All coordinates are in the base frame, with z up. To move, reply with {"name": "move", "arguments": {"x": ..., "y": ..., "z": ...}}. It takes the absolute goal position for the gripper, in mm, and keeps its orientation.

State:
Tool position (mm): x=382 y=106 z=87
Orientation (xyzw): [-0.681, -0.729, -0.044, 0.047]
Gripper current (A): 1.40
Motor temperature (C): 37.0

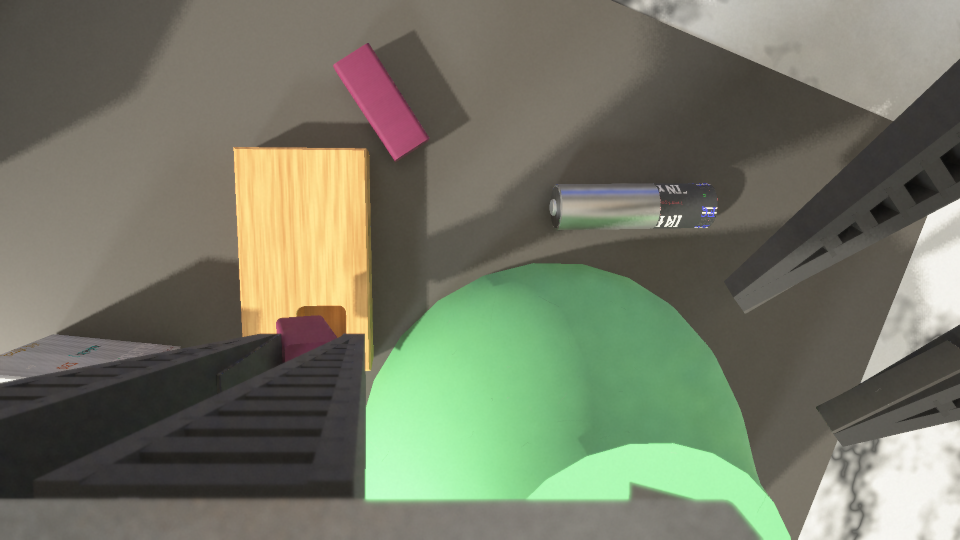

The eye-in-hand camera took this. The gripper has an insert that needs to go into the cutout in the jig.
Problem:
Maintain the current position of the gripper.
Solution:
{"name": "move", "arguments": {"x": 382, "y": 106, "z": 87}}
